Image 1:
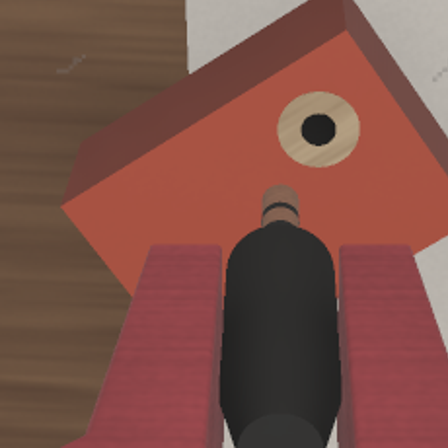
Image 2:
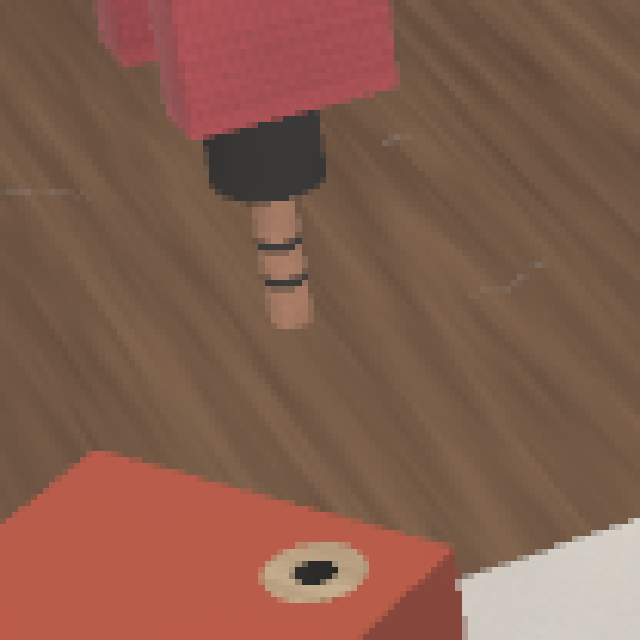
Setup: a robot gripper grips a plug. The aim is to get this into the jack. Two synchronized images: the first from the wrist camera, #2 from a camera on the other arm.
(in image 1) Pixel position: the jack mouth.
(318, 129)
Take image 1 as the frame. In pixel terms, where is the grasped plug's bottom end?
(280, 198)
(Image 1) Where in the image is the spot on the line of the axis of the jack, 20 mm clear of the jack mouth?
(323, 213)
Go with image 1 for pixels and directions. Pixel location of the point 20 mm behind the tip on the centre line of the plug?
(280, 309)
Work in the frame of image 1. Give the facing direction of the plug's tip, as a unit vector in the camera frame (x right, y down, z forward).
[0.00, -0.31, 0.95]
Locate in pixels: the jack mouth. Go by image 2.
(314, 572)
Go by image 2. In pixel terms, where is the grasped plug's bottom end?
(292, 323)
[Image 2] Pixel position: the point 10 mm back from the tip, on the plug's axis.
(275, 218)
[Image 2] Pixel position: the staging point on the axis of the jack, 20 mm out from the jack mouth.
(283, 377)
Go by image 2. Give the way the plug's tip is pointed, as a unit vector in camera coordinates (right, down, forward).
[0.01, 0.79, 0.61]
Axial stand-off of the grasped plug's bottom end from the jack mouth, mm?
22.3 mm
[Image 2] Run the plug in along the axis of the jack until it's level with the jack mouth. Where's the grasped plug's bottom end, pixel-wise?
(326, 539)
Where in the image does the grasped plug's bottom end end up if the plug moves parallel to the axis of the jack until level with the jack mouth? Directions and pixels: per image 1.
(280, 106)
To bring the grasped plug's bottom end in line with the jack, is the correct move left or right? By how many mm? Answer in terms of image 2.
1.4 mm left
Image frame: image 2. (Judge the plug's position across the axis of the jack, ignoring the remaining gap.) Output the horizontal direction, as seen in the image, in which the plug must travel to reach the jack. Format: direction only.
left
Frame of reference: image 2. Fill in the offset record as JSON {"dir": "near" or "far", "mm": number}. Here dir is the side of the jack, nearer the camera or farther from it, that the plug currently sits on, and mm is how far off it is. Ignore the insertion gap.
{"dir": "far", "mm": 4.9}
